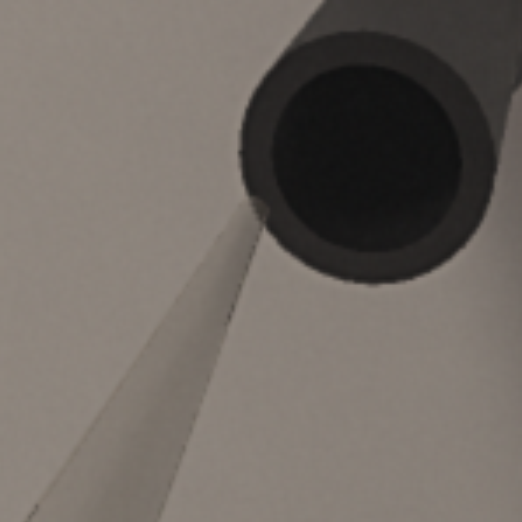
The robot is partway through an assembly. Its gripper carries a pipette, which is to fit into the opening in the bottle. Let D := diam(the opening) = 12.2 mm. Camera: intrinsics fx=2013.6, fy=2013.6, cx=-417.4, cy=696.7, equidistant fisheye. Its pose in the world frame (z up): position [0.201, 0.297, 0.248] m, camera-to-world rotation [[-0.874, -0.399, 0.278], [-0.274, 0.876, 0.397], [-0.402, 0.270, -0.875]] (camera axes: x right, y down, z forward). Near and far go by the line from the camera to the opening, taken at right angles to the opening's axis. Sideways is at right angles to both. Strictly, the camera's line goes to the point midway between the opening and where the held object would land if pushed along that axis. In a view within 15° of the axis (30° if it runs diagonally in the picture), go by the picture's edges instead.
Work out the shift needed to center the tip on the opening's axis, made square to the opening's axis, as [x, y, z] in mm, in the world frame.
[-5.4, -4.5, 1.1]

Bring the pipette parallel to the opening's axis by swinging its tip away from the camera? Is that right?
yes

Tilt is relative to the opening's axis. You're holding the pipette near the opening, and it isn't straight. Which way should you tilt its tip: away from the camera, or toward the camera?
away

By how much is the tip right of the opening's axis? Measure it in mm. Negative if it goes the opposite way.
-4.7

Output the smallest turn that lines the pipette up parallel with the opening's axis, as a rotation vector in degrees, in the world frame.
[16, 0, 0]

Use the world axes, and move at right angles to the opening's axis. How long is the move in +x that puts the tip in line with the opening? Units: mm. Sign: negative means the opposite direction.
-5.4

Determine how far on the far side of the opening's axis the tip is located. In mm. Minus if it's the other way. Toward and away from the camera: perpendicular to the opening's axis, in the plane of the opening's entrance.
5.4

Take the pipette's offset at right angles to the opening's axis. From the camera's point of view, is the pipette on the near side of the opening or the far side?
The far side.
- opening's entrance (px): (366, 159)
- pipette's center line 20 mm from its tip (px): (163, 388)
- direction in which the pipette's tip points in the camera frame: [0.49, -0.67, 0.57]
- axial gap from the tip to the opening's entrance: 4.2 mm
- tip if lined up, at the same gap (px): (359, 175)
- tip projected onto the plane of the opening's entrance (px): (264, 192)
